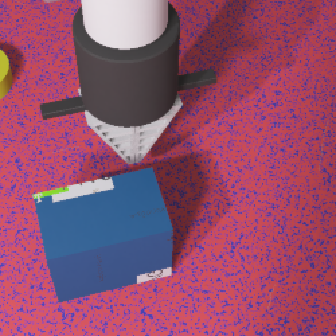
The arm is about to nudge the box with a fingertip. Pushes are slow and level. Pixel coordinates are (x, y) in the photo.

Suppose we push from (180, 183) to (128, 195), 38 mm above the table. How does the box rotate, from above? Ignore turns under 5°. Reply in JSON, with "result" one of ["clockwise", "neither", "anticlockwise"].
{"result": "anticlockwise"}
